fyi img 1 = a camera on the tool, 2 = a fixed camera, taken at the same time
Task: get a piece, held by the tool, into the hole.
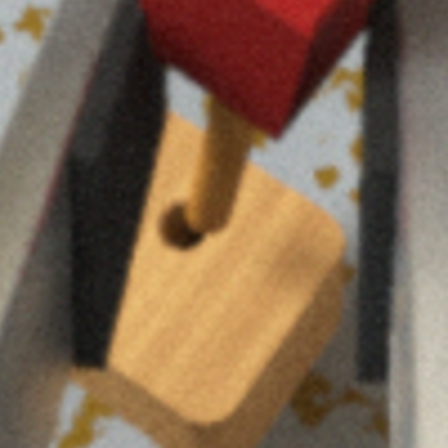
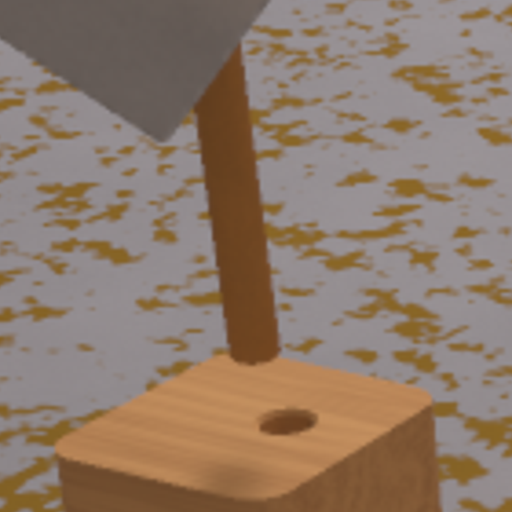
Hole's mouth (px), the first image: (185, 225)
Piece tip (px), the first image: (208, 212)
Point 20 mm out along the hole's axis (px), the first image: (172, 152)
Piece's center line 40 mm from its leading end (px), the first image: (253, 41)
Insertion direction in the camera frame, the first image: [0.00, 0.53, 0.85]
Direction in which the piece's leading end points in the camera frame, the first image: [-0.14, 0.52, 0.84]
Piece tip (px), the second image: (255, 351)
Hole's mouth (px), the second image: (285, 421)
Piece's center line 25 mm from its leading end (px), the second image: (221, 107)
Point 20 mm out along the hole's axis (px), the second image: (264, 222)
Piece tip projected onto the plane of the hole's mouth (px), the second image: (264, 435)
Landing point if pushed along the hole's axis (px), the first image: (213, 241)
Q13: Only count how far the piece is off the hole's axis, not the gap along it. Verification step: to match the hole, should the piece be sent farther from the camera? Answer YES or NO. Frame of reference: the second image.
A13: YES
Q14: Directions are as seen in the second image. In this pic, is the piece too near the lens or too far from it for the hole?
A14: Too near
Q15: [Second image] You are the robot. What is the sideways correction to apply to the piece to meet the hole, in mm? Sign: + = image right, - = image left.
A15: +2.1 mm
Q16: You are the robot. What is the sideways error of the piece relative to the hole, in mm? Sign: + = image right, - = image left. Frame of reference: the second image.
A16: -2.1 mm
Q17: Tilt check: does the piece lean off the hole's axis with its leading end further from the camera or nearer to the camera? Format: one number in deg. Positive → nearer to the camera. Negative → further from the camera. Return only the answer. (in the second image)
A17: -8.2
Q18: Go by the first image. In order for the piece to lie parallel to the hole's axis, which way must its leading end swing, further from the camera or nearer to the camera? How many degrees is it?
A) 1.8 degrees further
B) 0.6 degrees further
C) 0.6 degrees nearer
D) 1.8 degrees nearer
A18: D
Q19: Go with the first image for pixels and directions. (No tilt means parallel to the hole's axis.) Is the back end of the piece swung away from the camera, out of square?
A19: No
